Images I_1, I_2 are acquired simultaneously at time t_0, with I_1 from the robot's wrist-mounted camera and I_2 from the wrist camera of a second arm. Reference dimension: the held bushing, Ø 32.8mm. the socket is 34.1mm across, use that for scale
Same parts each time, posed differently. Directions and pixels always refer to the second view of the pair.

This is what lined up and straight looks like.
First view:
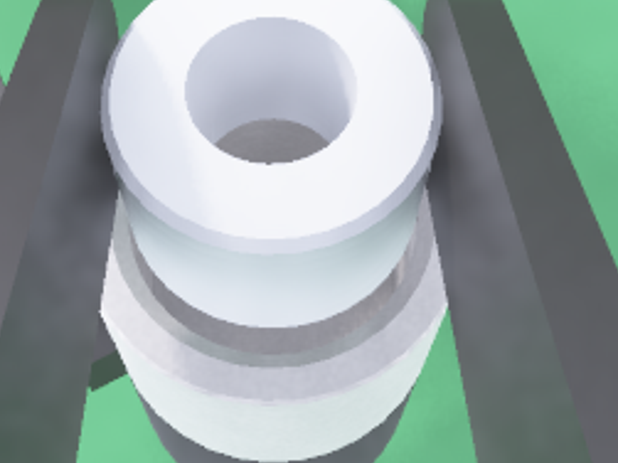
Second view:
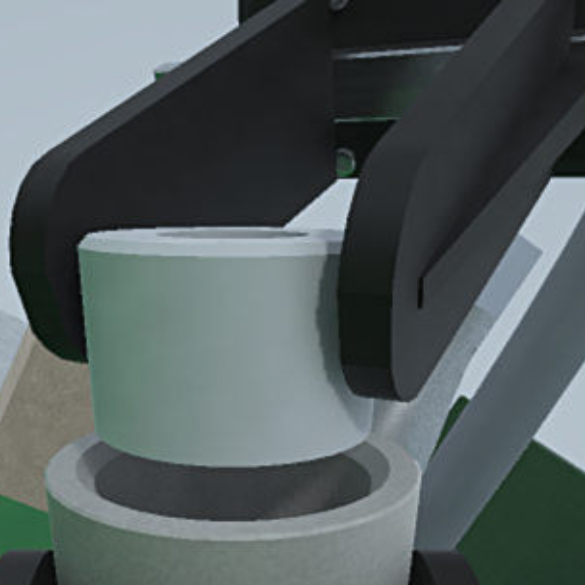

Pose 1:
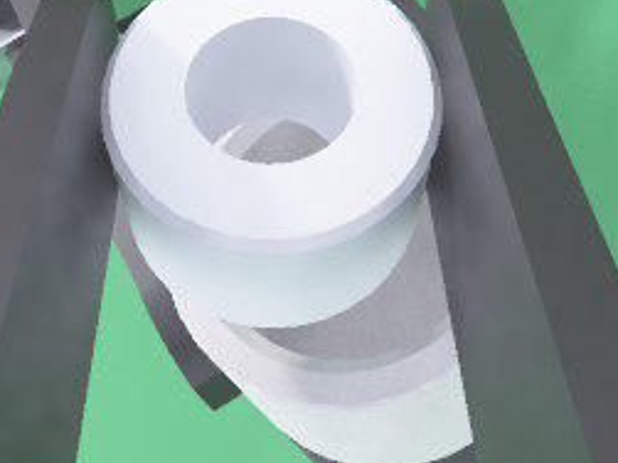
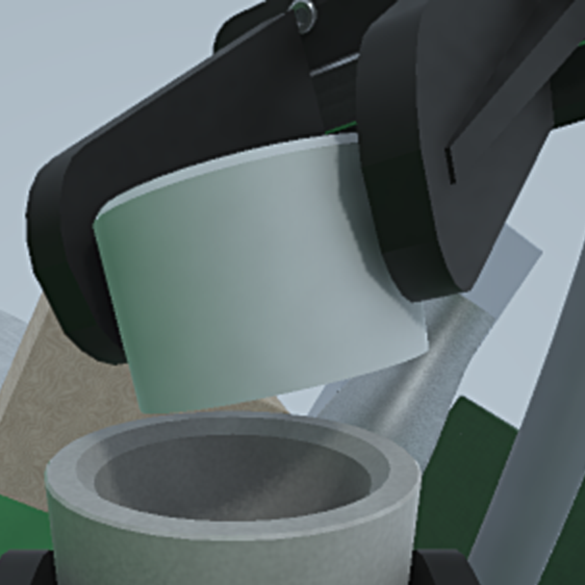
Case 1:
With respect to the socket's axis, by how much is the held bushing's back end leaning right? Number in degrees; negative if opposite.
-12
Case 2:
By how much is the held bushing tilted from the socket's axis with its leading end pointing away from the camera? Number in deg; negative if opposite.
-8
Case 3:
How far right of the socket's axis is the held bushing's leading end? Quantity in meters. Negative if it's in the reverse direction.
0.0055
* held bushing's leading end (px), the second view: (280, 378)
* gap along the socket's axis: 0.0104 m

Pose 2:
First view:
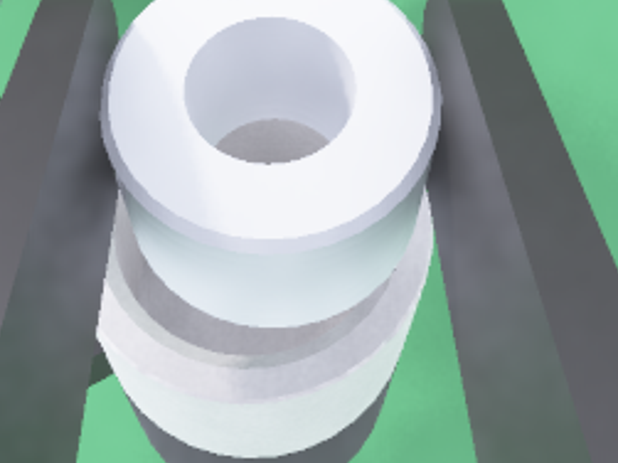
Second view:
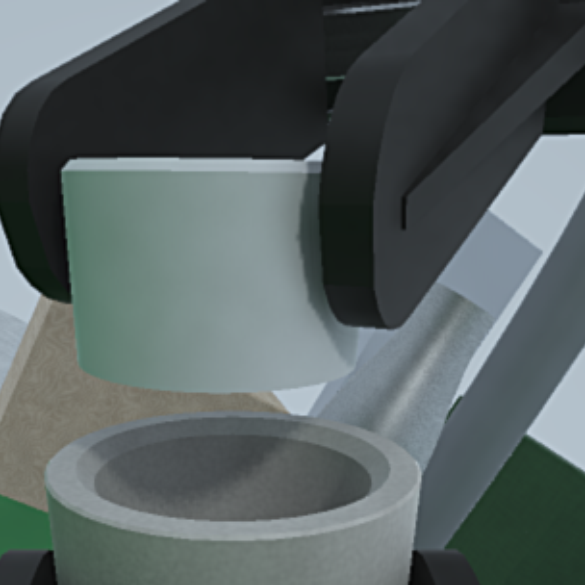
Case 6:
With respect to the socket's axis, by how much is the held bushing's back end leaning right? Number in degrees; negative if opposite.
1
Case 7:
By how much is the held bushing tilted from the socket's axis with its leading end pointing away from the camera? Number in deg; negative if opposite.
0
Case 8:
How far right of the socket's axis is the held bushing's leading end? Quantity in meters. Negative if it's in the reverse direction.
-0.0018
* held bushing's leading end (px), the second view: (217, 358)
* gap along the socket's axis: 0.0115 m

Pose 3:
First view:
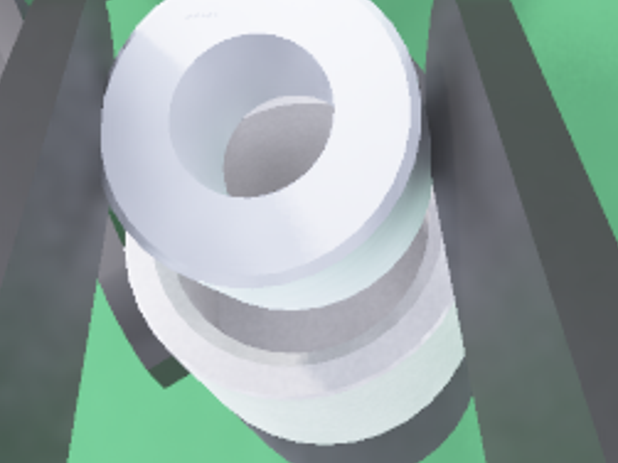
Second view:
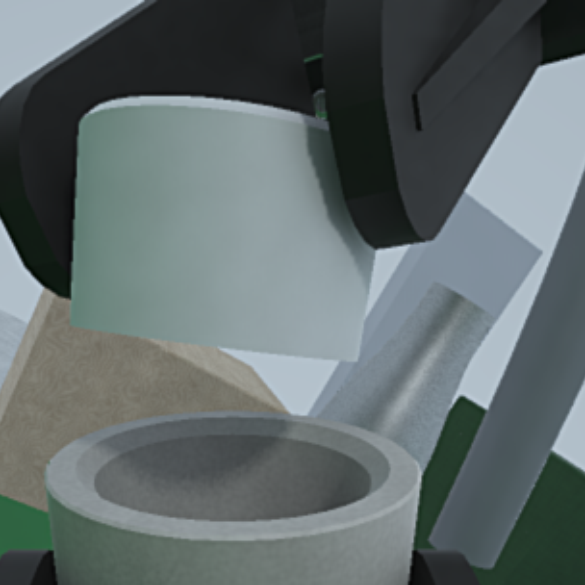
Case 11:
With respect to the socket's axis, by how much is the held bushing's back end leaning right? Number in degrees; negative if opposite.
7
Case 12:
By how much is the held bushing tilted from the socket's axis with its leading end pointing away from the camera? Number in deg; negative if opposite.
-9
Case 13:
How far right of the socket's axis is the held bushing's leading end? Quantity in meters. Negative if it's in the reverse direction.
-0.0020
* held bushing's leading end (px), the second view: (215, 342)
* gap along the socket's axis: 0.0138 m

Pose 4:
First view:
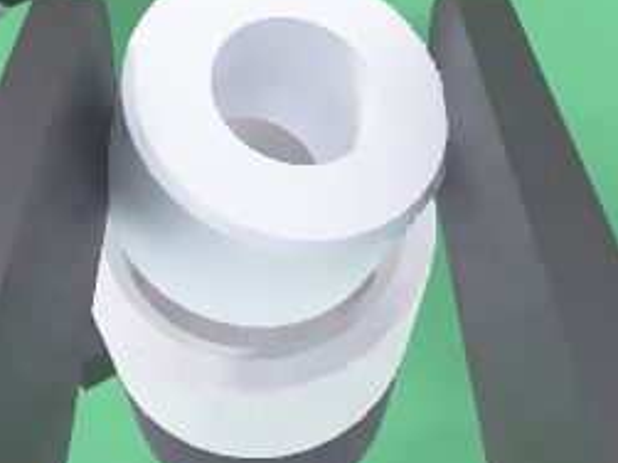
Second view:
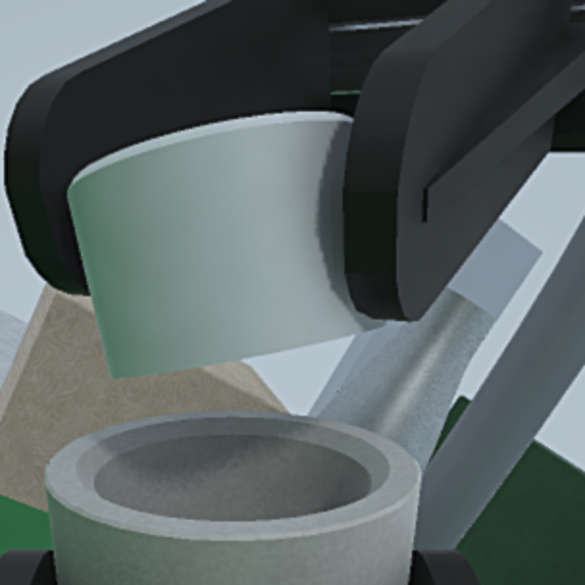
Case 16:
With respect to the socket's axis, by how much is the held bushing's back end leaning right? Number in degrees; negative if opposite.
-11
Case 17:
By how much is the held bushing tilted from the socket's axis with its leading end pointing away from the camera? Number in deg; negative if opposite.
-8
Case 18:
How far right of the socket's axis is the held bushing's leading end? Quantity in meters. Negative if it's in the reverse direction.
0.0016
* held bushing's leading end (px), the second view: (246, 350)
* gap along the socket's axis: 0.0126 m
